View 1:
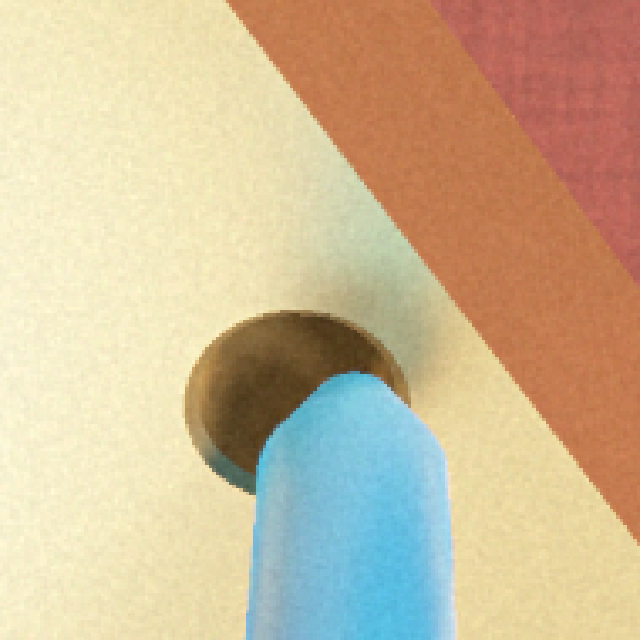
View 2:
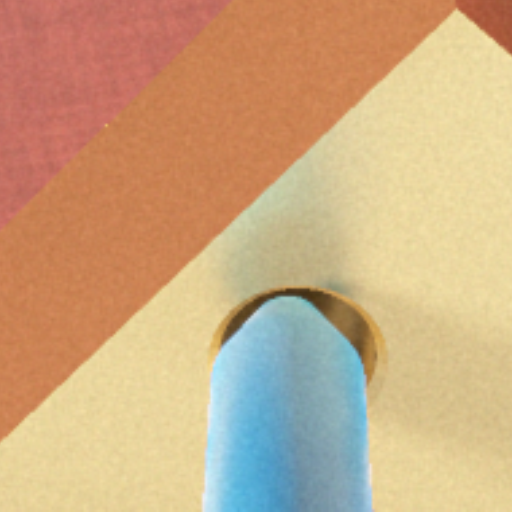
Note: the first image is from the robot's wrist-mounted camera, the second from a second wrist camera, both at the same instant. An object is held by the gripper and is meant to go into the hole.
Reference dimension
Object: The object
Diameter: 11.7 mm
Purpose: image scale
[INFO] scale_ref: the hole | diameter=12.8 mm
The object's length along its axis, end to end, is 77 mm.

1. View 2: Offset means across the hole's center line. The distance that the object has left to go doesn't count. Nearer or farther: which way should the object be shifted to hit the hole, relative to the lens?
Farther
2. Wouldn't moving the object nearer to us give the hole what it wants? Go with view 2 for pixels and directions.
No
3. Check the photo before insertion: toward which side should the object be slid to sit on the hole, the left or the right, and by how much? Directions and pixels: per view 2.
The right, 0.8 mm
